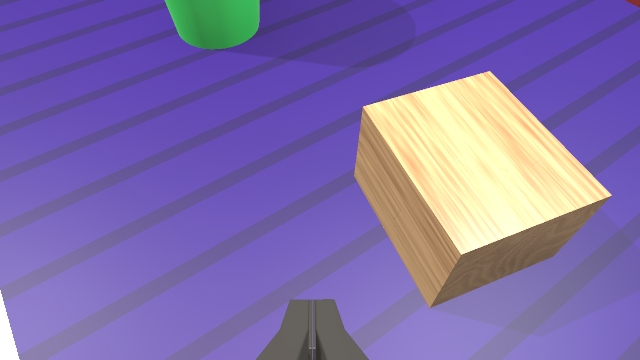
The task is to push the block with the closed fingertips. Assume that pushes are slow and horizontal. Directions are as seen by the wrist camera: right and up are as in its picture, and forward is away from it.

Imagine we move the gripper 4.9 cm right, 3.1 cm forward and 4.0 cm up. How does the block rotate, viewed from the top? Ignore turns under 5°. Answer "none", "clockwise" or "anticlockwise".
none

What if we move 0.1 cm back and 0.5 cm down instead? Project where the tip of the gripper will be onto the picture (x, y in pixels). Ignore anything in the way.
(312, 338)

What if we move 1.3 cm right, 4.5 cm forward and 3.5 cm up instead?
(345, 202)
